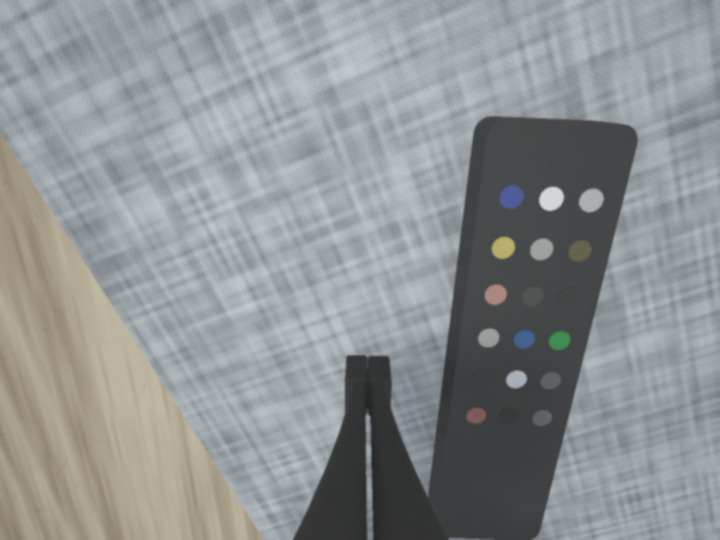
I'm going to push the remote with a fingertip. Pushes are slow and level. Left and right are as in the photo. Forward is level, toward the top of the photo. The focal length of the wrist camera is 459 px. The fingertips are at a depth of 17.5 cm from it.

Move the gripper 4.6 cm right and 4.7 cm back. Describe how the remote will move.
It slides, and turns counterclockwise by about 15° (seen from above).

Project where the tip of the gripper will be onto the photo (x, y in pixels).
[476, 468]
